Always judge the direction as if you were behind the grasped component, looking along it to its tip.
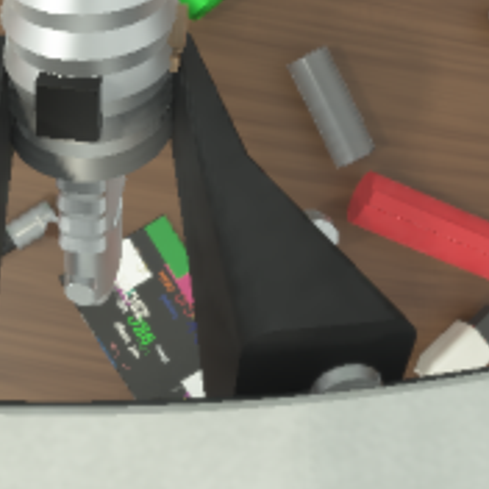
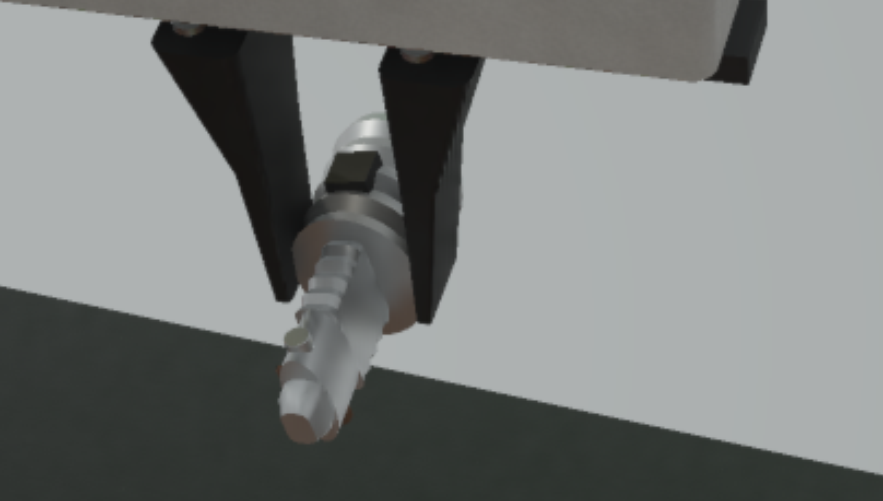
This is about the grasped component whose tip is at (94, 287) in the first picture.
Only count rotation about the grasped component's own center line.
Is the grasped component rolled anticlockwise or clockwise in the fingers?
clockwise
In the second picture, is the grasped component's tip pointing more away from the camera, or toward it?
toward
